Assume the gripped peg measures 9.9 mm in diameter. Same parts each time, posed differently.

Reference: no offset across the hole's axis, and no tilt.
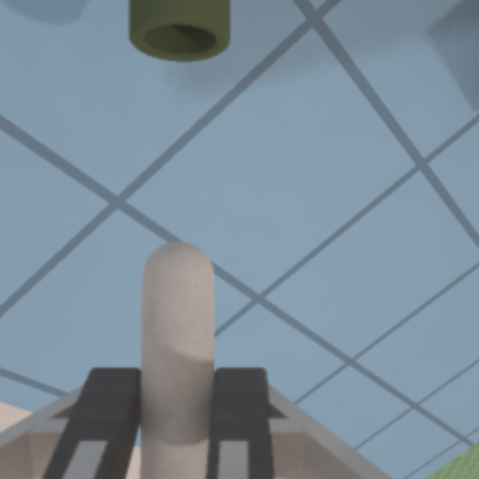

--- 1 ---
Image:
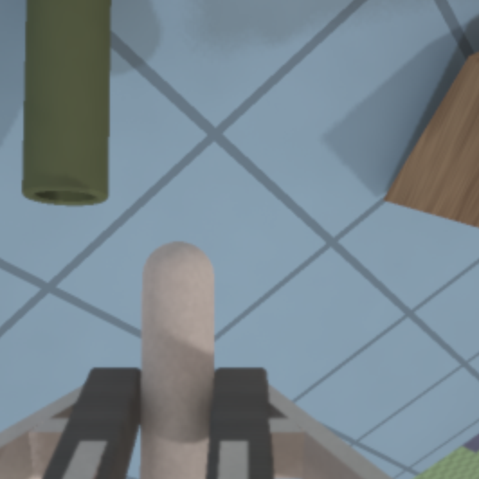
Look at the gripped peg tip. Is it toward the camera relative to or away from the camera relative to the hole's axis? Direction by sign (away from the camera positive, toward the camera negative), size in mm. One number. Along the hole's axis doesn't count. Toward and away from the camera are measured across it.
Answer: -24.9
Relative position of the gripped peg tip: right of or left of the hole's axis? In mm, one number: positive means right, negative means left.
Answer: 16.9
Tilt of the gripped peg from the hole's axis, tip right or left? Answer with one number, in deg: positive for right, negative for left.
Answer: 0
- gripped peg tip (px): (178, 242)

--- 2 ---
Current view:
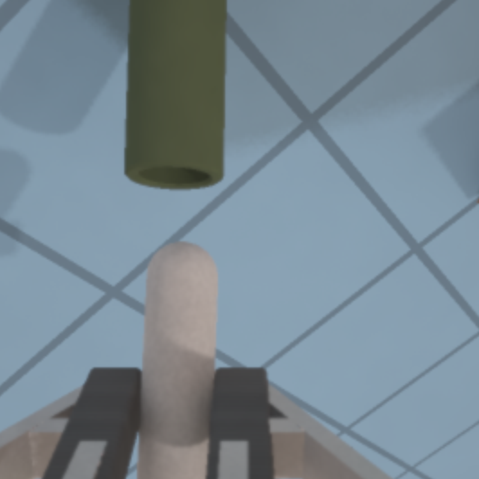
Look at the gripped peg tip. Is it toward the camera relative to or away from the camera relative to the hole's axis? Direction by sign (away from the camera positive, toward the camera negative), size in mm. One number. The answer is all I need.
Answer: -1.9
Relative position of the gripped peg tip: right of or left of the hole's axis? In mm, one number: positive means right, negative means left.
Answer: 1.6
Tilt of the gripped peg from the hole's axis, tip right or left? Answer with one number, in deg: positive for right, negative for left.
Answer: 1
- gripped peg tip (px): (183, 243)

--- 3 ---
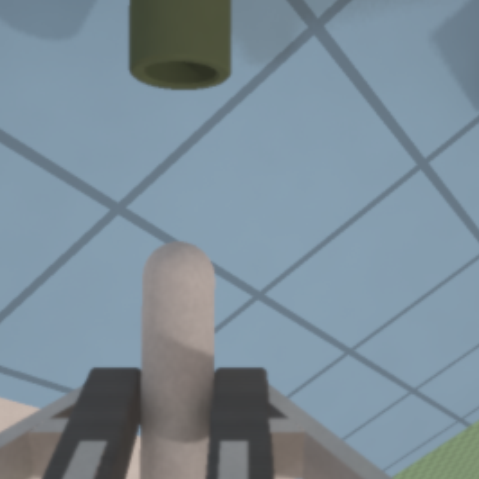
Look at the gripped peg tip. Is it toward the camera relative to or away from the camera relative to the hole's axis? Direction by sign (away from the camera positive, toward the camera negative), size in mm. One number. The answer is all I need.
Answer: -1.6
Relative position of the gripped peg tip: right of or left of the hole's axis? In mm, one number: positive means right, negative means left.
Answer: -0.2
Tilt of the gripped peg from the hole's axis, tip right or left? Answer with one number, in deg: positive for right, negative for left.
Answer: 0
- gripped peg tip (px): (178, 242)

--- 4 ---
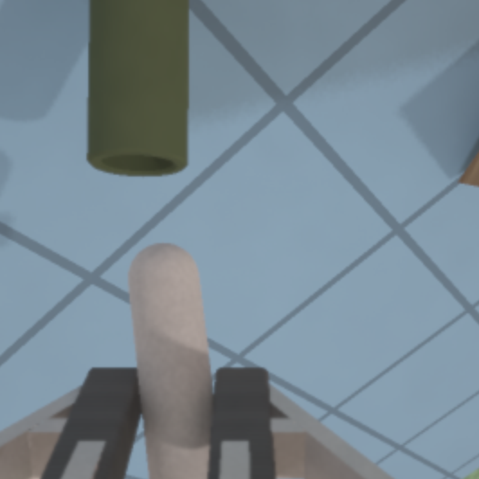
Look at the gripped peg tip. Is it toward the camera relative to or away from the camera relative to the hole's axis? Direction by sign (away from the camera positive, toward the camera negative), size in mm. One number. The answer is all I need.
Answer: -0.8
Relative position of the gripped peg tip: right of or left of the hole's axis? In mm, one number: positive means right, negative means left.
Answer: 3.1
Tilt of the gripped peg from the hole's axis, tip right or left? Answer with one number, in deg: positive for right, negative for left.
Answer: -7
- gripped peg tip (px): (159, 244)
